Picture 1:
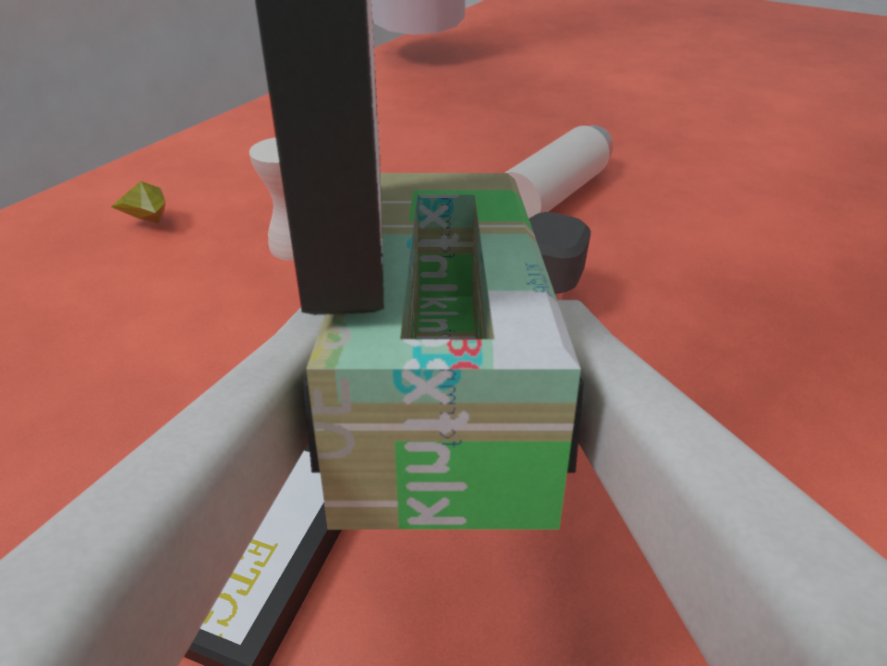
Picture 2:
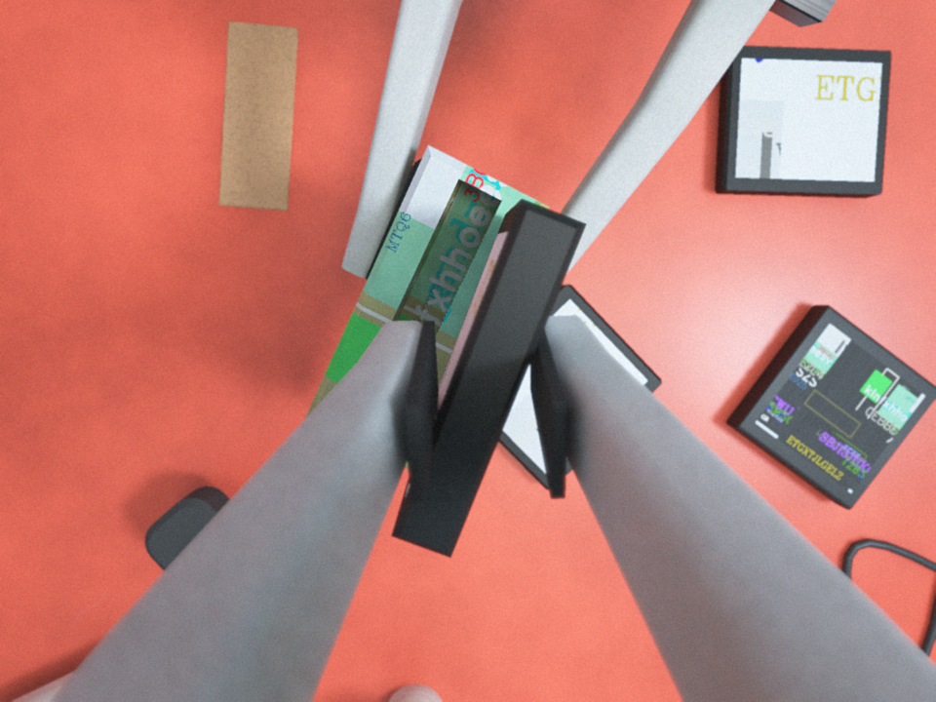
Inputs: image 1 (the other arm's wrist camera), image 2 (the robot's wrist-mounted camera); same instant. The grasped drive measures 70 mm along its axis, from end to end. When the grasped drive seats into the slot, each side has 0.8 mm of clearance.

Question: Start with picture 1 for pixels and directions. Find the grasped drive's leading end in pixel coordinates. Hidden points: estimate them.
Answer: [350, 224]
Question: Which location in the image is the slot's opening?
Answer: [446, 249]
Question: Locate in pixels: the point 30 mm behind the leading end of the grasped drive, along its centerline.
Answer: [333, 34]
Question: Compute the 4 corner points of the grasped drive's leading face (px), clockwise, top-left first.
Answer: [335, 167], [373, 166], [374, 312], [314, 315]
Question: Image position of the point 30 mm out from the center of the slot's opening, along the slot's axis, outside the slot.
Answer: [446, 63]
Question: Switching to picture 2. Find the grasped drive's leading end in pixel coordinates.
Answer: [482, 329]
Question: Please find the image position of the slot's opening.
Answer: [429, 295]
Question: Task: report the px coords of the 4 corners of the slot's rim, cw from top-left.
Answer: [458, 178], [502, 200], [403, 402], [362, 382]
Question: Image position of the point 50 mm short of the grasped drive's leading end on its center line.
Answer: [483, 365]
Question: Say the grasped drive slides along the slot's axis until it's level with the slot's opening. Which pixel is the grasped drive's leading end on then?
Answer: [483, 326]
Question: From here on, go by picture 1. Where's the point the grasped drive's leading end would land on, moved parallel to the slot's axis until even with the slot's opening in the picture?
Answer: [352, 246]
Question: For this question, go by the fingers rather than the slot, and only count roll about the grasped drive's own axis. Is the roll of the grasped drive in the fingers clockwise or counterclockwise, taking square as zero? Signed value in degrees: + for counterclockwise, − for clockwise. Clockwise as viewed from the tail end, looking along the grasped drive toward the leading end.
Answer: -23.0
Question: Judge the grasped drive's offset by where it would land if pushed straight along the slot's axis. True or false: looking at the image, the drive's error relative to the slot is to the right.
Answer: False
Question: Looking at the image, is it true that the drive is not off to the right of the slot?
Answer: Yes
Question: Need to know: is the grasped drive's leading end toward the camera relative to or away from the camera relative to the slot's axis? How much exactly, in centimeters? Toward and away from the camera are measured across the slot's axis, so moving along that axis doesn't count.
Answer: Away, 0.2 cm
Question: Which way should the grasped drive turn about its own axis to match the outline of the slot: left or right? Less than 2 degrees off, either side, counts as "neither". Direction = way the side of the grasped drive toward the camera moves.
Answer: Left
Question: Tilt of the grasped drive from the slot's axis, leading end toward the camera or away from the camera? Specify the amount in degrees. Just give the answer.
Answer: Away, 4.6 degrees
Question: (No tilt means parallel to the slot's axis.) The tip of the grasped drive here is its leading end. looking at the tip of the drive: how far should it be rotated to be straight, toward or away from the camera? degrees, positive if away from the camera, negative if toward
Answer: -4.6°
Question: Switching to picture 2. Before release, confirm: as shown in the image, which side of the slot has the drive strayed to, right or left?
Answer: Right
